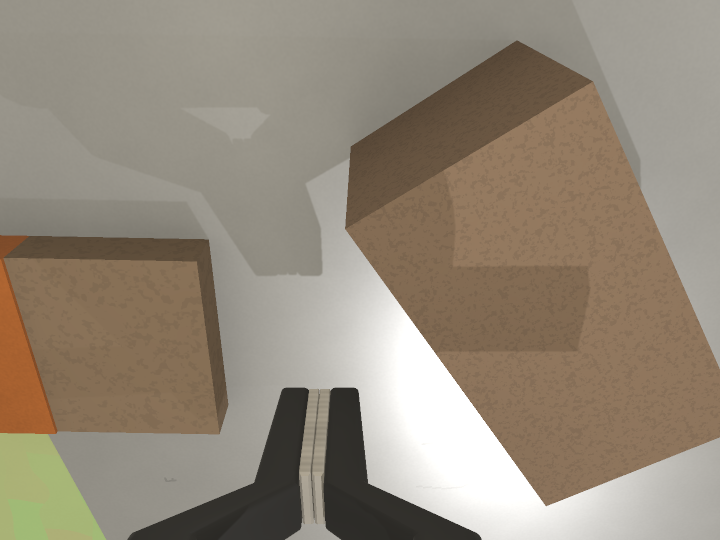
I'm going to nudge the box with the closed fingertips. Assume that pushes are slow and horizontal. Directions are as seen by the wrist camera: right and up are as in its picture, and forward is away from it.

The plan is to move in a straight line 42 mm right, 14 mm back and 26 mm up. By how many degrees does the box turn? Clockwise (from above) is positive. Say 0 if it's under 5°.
0

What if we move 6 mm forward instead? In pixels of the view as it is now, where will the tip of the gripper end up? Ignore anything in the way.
(322, 407)

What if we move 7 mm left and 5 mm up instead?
(289, 391)

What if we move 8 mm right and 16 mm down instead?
(357, 484)
